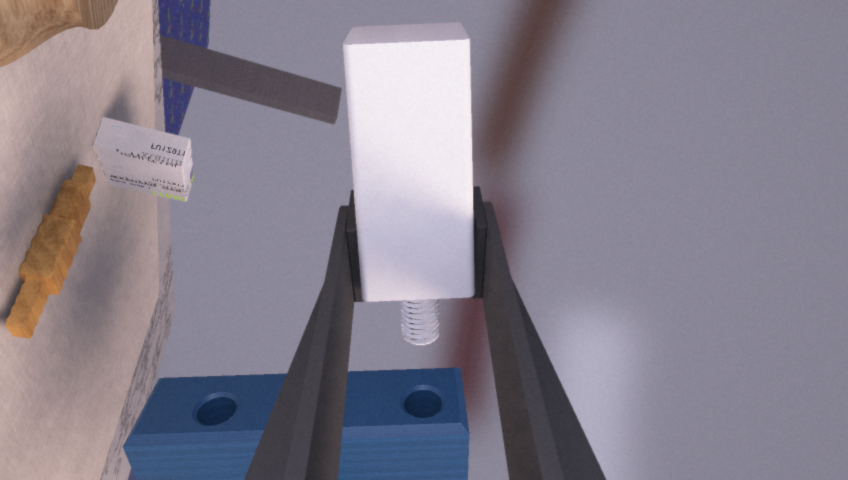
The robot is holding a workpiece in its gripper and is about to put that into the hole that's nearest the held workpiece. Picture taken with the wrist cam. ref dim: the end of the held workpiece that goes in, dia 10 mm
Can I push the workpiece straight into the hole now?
Yes. It's lined up and straight, so push it straight in.
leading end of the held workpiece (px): (420, 334)
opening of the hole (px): (423, 400)
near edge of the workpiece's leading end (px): (421, 345)
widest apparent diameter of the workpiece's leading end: 36 px
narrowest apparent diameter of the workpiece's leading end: 22 px
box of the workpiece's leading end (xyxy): [402, 323, 438, 345]
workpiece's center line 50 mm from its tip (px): (412, 152)
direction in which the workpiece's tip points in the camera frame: [0.04, 0.87, 0.48]
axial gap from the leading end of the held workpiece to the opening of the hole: 24 mm
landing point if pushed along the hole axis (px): (422, 400)
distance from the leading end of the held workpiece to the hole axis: 0 mm
